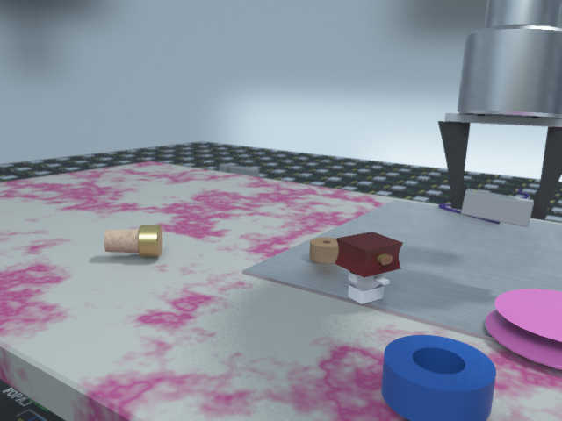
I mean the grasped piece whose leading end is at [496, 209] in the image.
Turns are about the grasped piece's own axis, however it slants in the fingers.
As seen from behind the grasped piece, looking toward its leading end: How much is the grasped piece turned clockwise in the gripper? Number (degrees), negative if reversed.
-5
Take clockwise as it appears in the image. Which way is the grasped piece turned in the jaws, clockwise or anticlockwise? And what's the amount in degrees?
5 degrees clockwise
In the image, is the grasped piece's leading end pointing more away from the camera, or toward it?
toward
